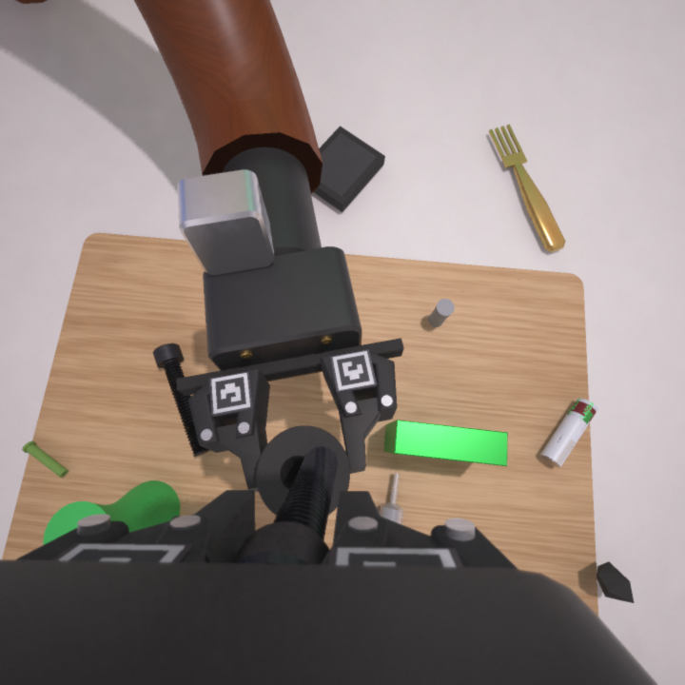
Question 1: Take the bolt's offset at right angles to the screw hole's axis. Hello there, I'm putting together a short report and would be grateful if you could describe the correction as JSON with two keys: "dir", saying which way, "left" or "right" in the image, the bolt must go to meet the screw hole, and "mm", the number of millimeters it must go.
{"dir": "left", "mm": 9}
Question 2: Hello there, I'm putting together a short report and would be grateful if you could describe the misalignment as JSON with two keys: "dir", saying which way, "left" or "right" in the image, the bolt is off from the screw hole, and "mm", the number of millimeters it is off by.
{"dir": "right", "mm": 9}
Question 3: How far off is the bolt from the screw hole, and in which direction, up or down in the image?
3 mm up
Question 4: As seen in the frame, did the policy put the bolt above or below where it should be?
Above
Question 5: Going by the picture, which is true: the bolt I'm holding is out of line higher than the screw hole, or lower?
higher
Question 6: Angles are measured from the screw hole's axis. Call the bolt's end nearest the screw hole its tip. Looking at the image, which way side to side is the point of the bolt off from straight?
Right
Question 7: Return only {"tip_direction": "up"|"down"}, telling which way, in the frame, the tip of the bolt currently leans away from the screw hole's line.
{"tip_direction": "up"}
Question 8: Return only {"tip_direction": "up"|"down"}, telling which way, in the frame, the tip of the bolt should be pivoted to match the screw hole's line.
{"tip_direction": "down"}
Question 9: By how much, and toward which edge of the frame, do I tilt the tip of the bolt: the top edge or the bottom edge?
21° toward the bottom edge
